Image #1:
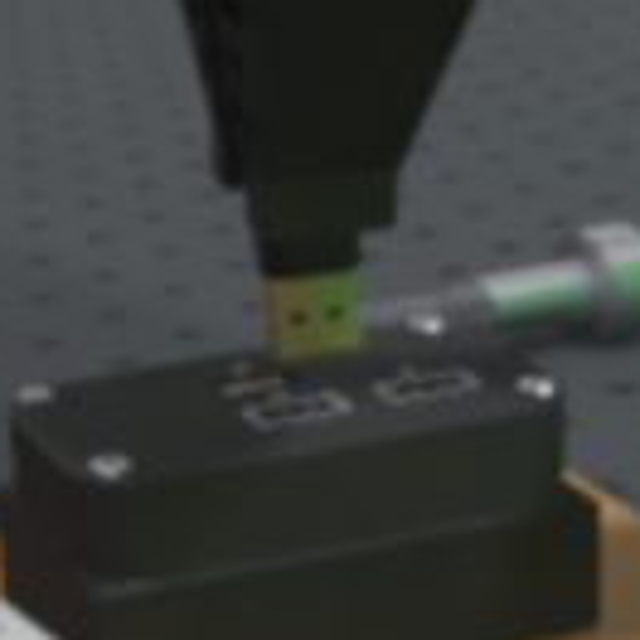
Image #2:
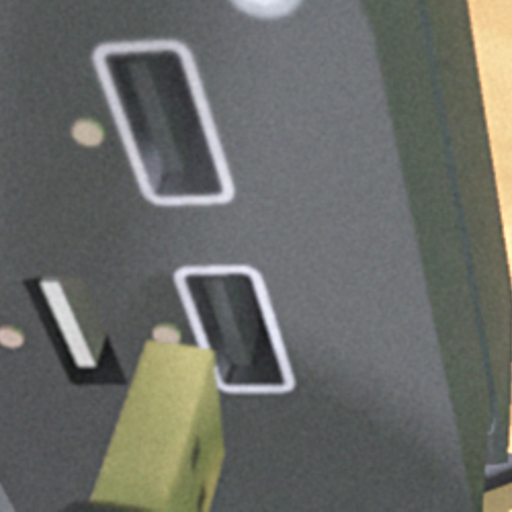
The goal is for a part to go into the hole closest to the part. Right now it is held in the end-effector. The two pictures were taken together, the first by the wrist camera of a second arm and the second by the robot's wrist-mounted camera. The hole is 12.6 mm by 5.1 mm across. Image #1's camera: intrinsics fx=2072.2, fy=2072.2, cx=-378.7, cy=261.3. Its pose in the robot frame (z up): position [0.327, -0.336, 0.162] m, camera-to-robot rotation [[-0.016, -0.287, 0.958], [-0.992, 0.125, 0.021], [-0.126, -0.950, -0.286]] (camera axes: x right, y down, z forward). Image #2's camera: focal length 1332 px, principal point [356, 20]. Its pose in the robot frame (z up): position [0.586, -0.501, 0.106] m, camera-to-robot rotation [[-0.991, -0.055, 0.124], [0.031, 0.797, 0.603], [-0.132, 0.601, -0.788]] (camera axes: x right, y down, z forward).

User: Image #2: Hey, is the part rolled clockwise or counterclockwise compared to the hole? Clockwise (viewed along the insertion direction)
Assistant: Clockwise
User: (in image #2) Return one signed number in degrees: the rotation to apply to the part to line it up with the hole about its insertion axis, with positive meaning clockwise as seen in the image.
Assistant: -11
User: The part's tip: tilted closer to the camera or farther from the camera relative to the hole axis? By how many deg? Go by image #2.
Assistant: 2° closer
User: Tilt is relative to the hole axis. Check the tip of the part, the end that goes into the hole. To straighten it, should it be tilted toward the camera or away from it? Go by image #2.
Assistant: Away from it
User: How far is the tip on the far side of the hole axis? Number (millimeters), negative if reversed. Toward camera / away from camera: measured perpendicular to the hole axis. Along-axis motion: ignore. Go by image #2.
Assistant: -2.8
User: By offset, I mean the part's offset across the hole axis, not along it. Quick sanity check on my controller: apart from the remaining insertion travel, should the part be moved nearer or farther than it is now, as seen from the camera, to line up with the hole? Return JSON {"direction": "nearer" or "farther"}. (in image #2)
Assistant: {"direction": "farther"}
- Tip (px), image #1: [314, 348]
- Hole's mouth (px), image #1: [296, 410]
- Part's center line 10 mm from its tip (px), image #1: [309, 282]
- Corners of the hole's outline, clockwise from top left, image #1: [247, 411], [329, 396], [346, 408], [263, 423]
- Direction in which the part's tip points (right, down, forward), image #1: [0.16, 0.95, 0.25]
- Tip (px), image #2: [187, 397]
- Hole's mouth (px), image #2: [236, 331]
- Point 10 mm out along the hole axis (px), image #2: [206, 446]
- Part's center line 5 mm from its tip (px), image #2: [167, 462]
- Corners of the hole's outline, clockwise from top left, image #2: [182, 273], [250, 271], [287, 385], [223, 386]
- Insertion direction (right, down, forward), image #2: [0.13, -0.60, 0.79]
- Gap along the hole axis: 8.6 mm
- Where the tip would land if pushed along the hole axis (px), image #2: [214, 300]
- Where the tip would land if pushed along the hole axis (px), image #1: [316, 404]
